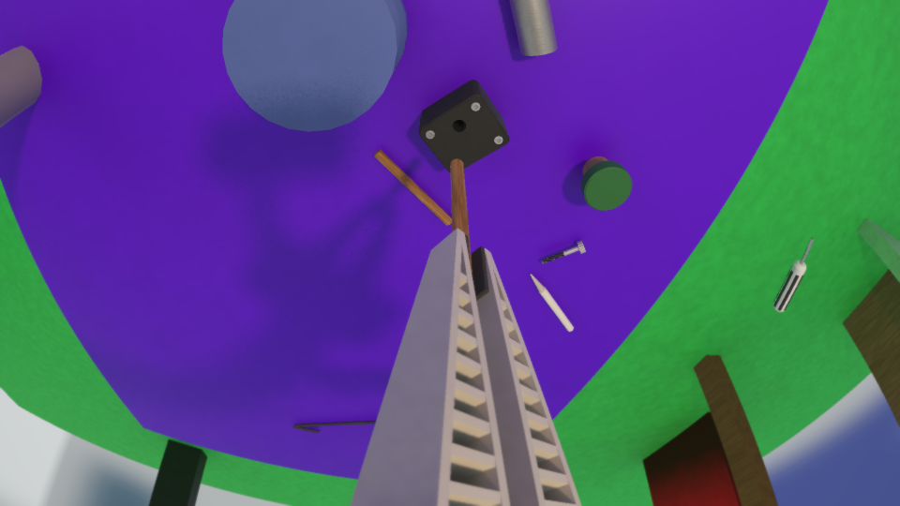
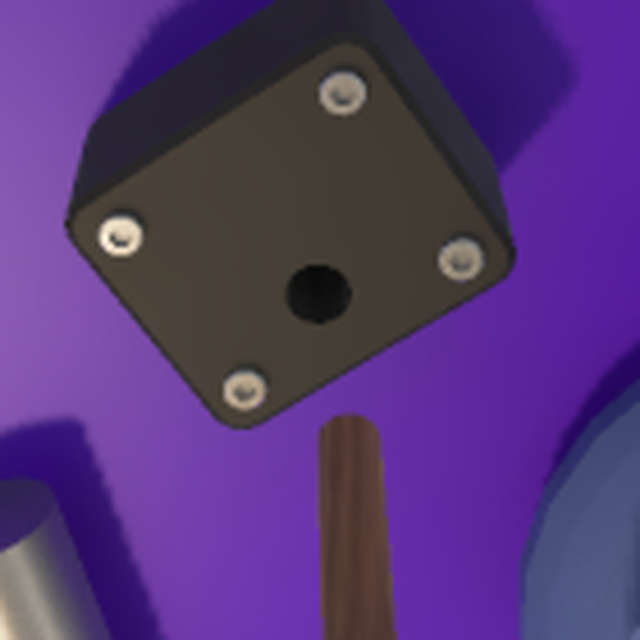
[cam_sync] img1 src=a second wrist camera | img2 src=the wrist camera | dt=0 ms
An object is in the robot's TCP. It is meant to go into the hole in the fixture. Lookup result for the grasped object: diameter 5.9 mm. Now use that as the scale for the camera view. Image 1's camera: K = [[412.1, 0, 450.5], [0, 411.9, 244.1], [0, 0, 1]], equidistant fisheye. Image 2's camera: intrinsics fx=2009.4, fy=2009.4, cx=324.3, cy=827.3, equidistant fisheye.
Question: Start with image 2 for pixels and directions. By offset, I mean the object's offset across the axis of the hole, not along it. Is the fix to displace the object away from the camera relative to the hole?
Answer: Yes
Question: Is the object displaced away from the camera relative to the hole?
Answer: No
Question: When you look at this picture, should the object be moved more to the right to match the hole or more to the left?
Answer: left
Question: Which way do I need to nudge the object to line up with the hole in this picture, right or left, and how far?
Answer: Left, 2.4 mm
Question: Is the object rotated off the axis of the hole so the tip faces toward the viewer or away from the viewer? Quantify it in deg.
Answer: 0 deg
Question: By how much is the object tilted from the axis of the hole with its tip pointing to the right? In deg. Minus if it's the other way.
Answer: 0
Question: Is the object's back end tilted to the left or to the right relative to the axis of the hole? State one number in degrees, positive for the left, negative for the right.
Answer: 0
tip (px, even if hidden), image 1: (456, 163)
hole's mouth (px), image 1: (459, 126)
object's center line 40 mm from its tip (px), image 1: (459, 217)
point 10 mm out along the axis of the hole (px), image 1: (459, 134)
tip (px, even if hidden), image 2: (348, 438)
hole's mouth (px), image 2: (318, 294)
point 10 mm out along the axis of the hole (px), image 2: (319, 334)
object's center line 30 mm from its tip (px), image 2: (358, 623)
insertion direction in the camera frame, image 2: [-0.02, -0.64, 0.76]
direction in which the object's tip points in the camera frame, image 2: [-0.02, -0.64, 0.76]
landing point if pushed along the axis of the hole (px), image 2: (339, 273)
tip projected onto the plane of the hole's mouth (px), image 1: (454, 130)
